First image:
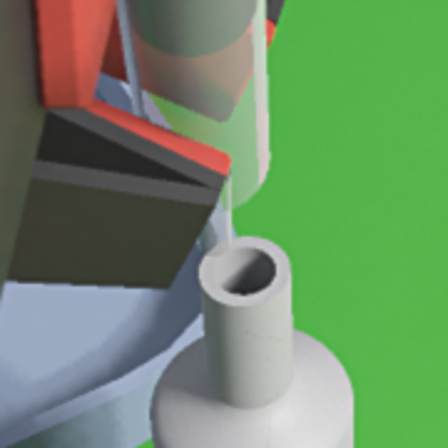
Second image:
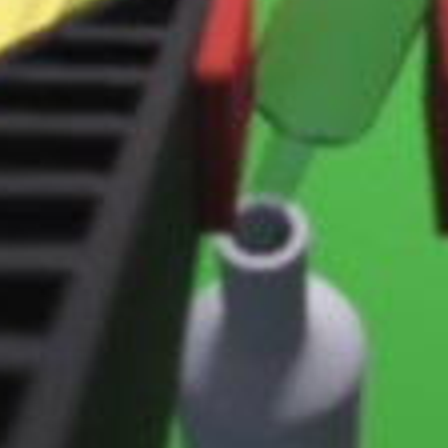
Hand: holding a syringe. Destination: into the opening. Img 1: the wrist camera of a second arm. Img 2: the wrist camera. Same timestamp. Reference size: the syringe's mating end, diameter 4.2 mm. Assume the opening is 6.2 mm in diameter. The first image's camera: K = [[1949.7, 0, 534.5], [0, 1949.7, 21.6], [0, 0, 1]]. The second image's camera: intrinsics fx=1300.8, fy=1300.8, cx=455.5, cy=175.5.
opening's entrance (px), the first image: [244, 271]
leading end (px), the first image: [214, 240]
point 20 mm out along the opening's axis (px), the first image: [237, 129]
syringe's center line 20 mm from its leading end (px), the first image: [205, 150]
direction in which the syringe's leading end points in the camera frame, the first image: [-0.10, 0.50, 0.86]
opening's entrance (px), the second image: [261, 230]
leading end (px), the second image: [253, 235]
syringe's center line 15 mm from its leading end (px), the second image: [300, 125]
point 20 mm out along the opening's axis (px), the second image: [254, 89]
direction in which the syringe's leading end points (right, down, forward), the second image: [-0.37, 0.65, 0.67]
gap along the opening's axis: 3.4 mm
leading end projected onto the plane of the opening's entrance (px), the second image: [254, 256]
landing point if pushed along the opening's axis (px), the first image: [215, 263]
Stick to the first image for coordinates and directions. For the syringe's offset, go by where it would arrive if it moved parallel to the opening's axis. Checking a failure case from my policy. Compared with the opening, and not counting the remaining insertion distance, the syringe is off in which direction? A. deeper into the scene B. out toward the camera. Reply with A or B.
A
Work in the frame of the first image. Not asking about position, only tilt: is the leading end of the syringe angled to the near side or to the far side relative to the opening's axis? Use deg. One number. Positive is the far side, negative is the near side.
17
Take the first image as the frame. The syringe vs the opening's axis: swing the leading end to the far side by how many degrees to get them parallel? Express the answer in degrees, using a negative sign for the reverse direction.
-17
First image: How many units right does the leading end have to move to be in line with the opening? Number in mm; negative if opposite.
2.8
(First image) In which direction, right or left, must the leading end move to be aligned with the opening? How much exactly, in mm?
2.8 mm right
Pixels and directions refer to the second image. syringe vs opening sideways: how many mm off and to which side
0.8 mm, left
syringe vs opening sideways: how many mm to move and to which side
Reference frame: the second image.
0.8 mm, right
